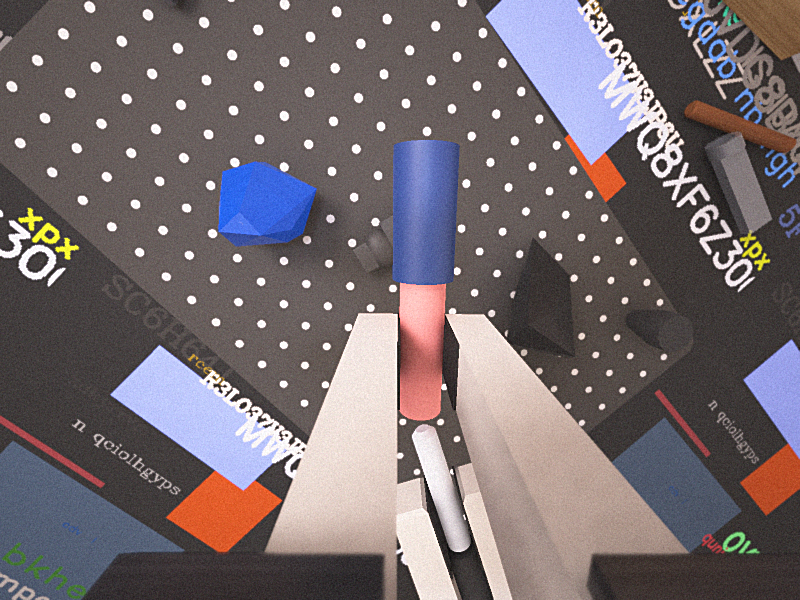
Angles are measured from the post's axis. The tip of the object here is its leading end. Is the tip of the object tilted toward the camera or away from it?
away

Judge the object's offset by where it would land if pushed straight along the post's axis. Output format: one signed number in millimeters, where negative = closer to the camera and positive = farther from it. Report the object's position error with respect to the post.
-4.3

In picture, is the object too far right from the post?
Yes

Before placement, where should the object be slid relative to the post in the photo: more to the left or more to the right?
It should be slid more to the left.

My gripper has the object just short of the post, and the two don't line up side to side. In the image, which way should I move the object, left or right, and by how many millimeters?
Left, 1.3 mm

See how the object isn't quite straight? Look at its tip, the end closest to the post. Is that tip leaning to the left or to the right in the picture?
Left

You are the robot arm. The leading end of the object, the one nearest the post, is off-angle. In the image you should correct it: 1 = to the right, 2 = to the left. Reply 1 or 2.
1

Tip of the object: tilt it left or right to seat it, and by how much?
Right by 18°
